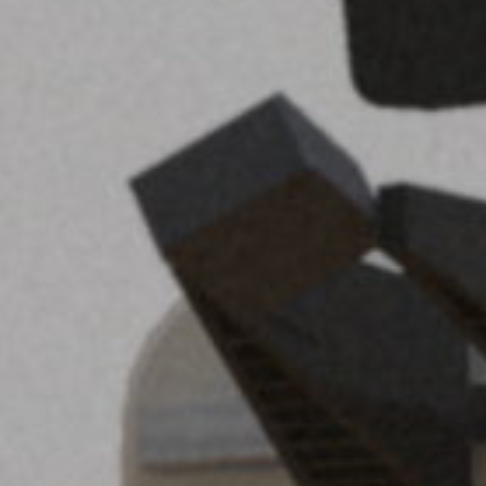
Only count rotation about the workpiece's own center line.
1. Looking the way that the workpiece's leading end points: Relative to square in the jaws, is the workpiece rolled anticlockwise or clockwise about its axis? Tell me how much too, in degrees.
Clockwise, 25°
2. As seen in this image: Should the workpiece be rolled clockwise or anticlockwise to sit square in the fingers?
Clockwise
